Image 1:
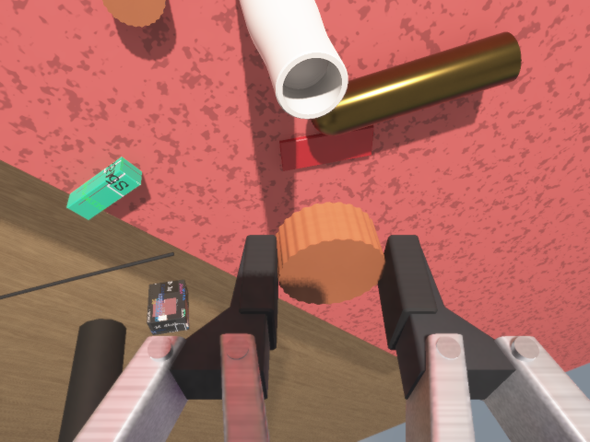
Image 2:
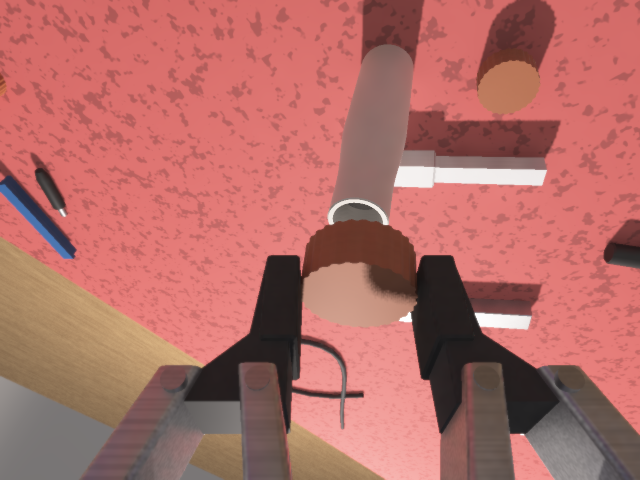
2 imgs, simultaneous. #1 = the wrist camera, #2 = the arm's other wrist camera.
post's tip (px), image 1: [312, 87]
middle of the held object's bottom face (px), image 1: [324, 238]
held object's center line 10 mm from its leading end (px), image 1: [330, 266]
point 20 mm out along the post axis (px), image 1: [329, 126]
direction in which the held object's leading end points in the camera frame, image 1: [-0.11, -0.72, 0.69]
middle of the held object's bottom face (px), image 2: [359, 256]
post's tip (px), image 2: [357, 221]
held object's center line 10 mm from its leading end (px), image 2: [357, 289]
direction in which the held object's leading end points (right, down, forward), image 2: [0.11, -0.76, 0.64]
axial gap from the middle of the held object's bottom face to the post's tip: 36.7 mm
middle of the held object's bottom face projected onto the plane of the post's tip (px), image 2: [375, 166]
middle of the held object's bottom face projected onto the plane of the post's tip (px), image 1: [298, 156]

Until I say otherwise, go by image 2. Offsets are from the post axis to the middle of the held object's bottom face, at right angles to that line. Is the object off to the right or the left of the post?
It's off to the right.

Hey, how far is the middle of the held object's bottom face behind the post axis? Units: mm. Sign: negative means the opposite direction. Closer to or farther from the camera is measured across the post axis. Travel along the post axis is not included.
-25.3

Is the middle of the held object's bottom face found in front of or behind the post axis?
in front

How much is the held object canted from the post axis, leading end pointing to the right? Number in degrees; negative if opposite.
-5

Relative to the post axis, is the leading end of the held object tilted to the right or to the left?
left

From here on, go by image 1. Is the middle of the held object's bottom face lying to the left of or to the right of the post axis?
left

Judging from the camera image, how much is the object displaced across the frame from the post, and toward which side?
11.6 mm toward the left
